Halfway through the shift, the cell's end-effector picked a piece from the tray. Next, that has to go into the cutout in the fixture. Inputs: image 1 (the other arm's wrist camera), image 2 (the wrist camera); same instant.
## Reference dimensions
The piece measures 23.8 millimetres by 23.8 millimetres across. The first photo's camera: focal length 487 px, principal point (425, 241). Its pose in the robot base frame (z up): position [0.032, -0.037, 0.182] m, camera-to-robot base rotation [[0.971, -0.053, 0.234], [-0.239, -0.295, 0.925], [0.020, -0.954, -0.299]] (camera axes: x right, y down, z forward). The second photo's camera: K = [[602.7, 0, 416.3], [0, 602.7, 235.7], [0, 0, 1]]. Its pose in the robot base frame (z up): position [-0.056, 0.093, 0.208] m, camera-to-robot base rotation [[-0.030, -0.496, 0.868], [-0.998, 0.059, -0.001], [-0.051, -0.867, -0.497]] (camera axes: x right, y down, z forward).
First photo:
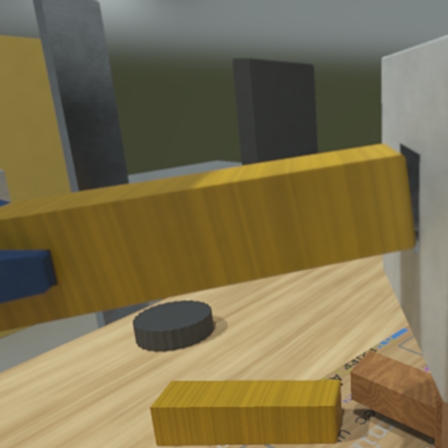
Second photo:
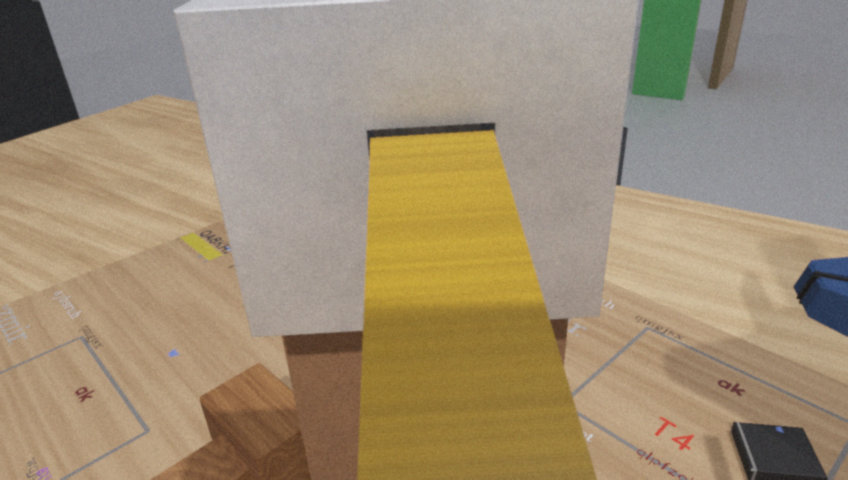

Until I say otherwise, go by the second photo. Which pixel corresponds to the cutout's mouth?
(433, 185)
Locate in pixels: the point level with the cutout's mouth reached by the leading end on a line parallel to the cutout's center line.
(433, 180)
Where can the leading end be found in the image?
(433, 183)
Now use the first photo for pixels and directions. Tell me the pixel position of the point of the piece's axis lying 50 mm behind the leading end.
(205, 227)
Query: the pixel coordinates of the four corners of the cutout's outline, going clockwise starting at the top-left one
(399, 142), (420, 154), (418, 257), (399, 229)
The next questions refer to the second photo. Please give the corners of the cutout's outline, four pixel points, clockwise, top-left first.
(366, 130), (495, 122), (494, 234), (377, 241)
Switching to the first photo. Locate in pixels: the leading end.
(401, 192)
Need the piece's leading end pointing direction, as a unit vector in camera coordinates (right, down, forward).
[0.96, -0.19, 0.19]
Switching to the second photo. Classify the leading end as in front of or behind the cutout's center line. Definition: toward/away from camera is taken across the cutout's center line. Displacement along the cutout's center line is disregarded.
in front
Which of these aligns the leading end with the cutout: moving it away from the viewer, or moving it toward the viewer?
away
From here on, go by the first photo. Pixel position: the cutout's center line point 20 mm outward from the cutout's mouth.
(332, 198)
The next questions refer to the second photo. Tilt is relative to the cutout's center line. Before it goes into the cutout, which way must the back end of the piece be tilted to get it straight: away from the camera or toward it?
The back end must be tilted 8° toward the camera.
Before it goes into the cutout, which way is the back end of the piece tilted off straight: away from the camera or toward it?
The back end is tilted 8° away from the camera.
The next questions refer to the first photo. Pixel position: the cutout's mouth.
(408, 196)
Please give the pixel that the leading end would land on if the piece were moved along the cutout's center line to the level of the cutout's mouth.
(408, 192)
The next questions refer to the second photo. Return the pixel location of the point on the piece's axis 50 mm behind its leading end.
(456, 379)
